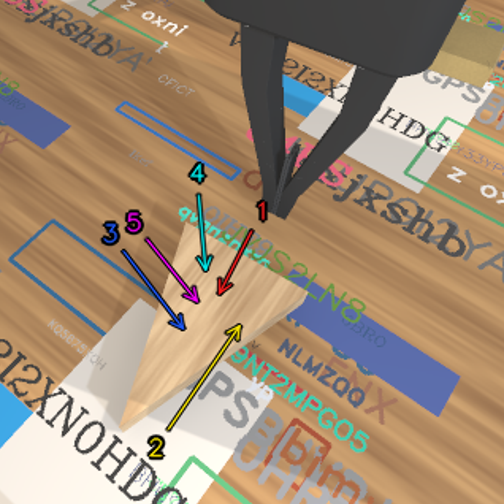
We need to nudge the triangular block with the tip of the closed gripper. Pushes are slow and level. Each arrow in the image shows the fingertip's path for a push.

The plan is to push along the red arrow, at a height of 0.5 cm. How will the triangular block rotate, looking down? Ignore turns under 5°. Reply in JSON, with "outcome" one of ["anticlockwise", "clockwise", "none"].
{"outcome": "none"}
